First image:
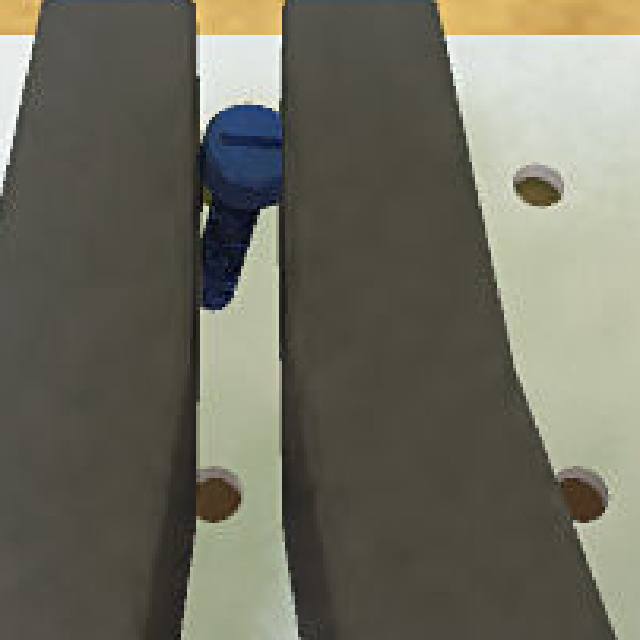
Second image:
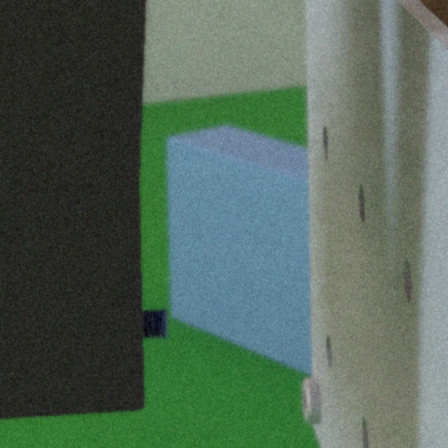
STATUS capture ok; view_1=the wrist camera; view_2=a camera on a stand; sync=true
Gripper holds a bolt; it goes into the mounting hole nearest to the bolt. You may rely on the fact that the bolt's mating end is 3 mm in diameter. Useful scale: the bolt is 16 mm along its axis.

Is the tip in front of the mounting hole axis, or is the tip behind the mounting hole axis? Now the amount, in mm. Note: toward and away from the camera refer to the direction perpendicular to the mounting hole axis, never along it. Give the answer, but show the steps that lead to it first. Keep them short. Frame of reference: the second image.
The second image: tip at [166, 323], mounting hole at [407, 279]
The first image: tip at [210, 291], mounting hole at [213, 494]
Let g be the gap along the axis, d the offset away from the second image's camera, and s the offset downward in the second image
s ≈ 2.8 mm
In the second image it looks 23.1 mm out along the axis: 0.98 g + 0.18 d = 23.1
In the first image it looks 0.2 mm across the axis (right is positive): 0.96 d - 0.29 s = 0.2
Solving: g = 23.4 mm, d = 1.1 mm
So: Behind, 1.1 mm
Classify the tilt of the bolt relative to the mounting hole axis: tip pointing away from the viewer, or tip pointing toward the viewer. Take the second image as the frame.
Toward
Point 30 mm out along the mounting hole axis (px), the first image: [207, 278]
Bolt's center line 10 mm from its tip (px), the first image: [236, 203]
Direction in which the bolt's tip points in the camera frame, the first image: [-0.16, 0.65, 0.74]
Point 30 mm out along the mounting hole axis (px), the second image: [93, 296]
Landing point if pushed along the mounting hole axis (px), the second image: [407, 309]
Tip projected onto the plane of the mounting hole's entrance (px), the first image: [214, 453]
